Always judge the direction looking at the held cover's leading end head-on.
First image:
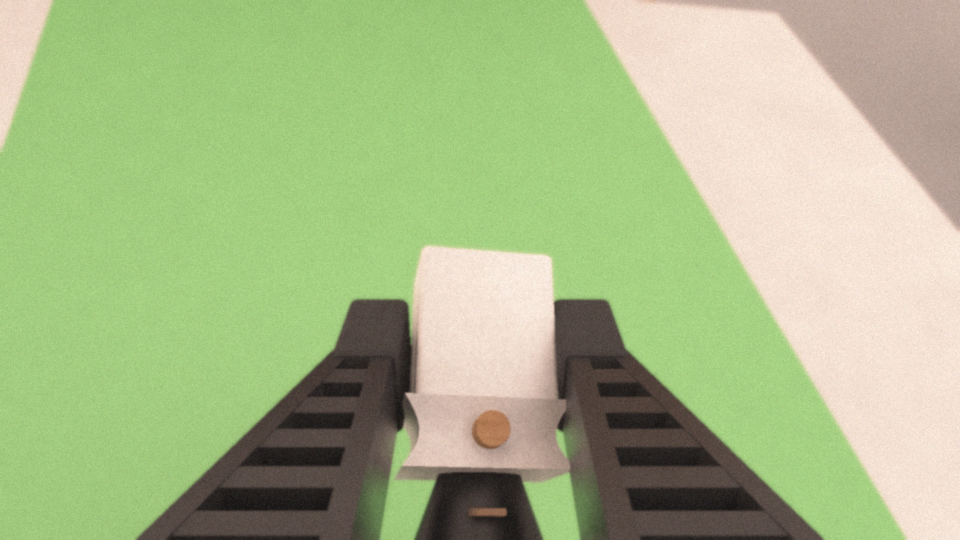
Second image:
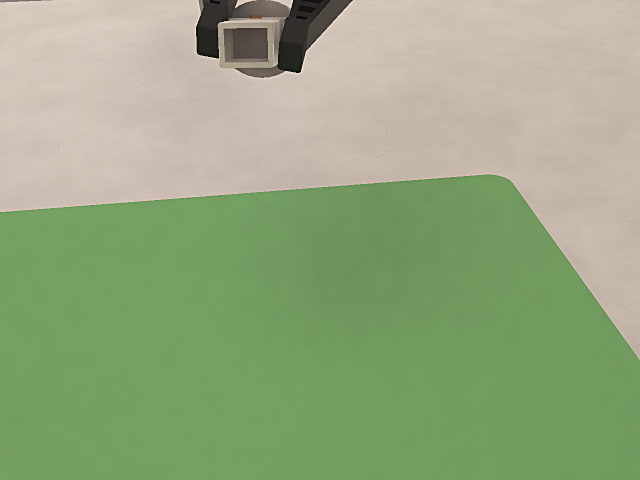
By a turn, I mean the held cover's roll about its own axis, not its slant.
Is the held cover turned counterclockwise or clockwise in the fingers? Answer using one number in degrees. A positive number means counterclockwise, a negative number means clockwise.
+10.5
